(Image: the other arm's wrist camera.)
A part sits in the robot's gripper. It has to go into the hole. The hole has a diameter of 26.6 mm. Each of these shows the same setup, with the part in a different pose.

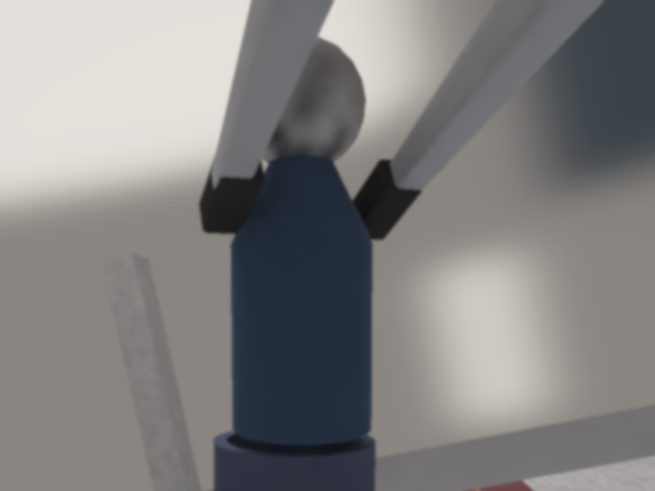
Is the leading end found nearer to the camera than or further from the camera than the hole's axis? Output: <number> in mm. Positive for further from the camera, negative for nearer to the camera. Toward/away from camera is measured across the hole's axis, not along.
-3.7
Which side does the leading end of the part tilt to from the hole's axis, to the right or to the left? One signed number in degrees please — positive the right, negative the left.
0
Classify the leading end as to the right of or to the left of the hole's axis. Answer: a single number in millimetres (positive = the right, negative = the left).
1.5
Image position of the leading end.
[301, 430]
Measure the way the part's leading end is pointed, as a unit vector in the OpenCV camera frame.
[0.01, 1.00, 0.08]

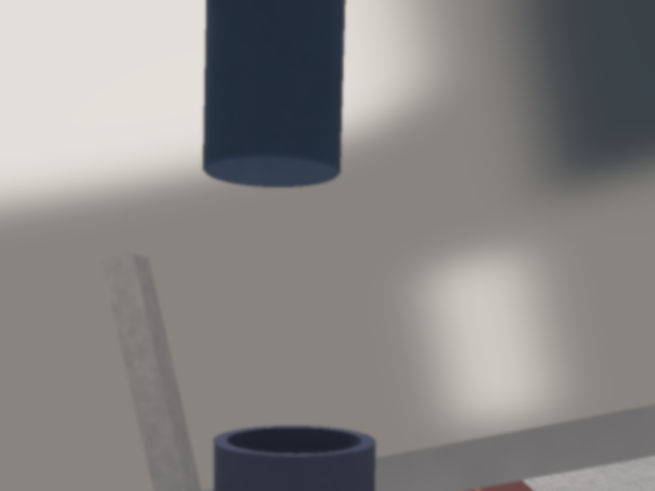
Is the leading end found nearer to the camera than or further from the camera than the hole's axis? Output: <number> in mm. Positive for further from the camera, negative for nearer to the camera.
-0.2
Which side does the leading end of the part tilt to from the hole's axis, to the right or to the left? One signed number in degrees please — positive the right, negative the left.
-1
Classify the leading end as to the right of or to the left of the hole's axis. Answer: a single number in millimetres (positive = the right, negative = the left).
-4.4
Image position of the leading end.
[271, 173]
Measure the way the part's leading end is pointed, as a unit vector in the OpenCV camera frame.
[-0.02, 1.00, 0.05]

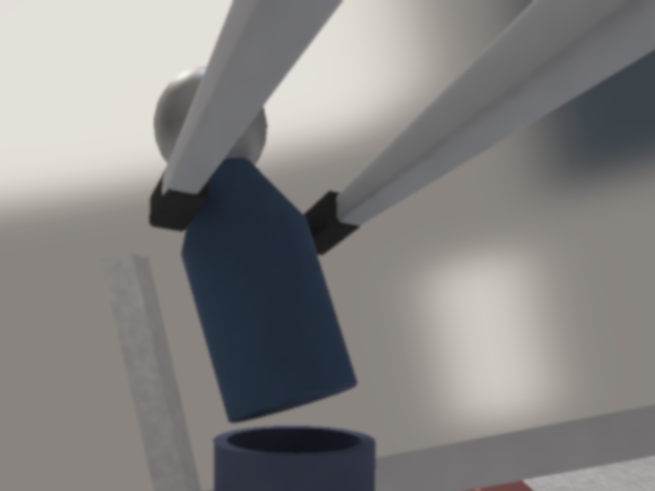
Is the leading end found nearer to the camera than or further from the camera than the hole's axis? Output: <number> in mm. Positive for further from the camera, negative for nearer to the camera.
0.0
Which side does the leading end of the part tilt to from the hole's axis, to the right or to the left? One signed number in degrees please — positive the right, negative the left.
17
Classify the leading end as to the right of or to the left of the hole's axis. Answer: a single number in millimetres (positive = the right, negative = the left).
-0.1
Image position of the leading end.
[293, 404]
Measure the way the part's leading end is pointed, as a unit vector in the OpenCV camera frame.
[0.28, 0.95, -0.14]

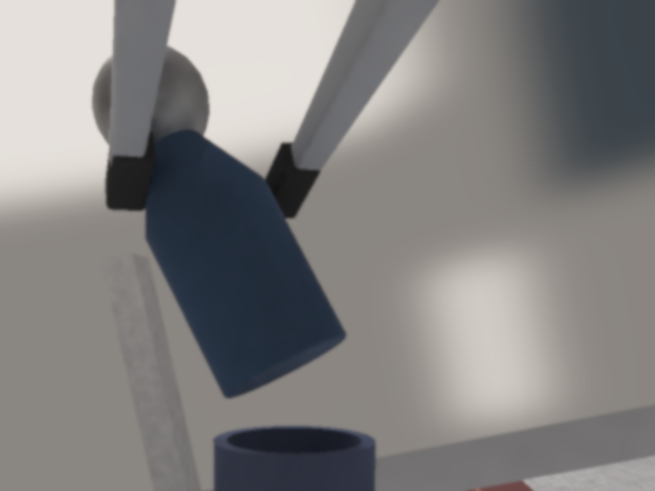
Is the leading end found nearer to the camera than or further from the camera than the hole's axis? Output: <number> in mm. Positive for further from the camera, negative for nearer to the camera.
-2.2
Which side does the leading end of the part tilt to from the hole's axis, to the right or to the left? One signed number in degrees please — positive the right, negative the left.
27
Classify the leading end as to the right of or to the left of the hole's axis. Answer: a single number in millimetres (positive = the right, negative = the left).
-1.5
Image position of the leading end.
[286, 368]
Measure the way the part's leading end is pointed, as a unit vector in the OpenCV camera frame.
[0.45, 0.88, -0.12]

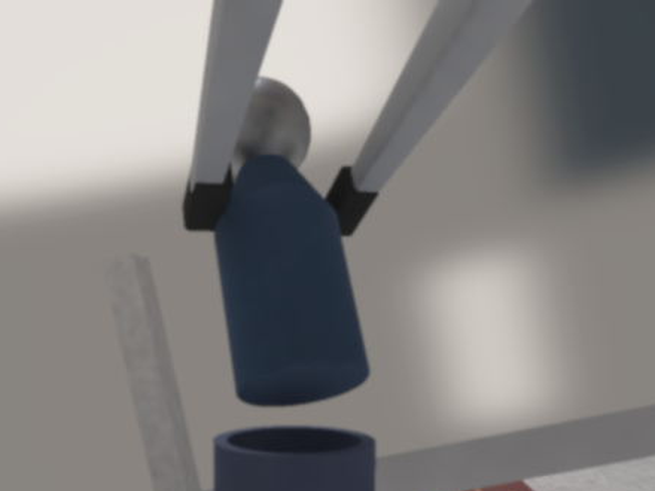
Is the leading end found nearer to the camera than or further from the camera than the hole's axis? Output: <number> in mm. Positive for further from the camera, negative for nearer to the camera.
-0.7
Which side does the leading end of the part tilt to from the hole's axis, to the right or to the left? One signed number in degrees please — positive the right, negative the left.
10
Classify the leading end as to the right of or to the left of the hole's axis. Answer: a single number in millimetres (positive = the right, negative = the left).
1.8
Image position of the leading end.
[303, 387]
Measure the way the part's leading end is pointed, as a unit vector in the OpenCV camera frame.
[0.15, 0.93, -0.33]
